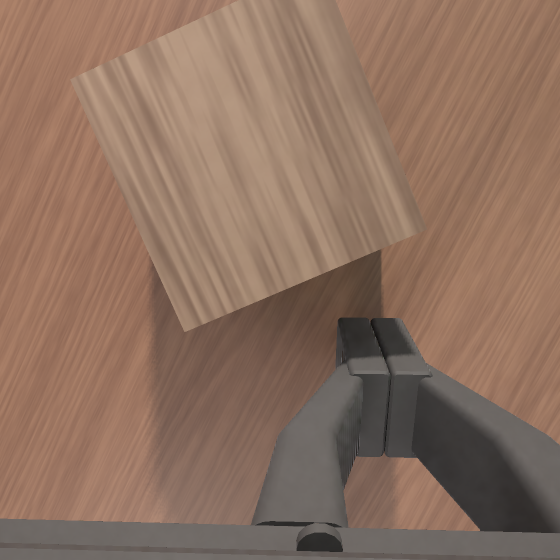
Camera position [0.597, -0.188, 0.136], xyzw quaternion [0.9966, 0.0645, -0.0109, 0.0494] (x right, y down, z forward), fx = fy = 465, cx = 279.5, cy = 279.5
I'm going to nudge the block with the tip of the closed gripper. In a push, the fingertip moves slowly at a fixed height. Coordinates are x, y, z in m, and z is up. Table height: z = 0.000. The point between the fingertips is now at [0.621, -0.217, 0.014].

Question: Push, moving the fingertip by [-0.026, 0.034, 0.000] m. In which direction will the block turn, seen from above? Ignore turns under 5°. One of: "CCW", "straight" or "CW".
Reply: straight
